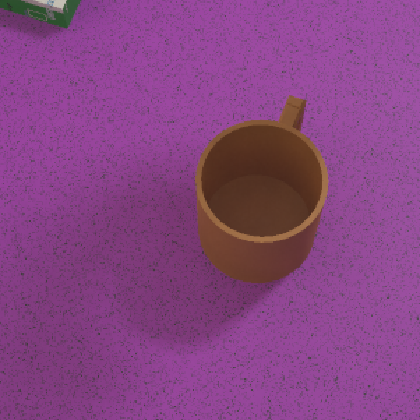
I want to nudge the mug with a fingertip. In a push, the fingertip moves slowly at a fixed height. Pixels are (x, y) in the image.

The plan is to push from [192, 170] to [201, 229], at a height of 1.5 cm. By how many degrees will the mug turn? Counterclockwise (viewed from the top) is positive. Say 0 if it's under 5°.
28

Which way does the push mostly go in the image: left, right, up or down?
down
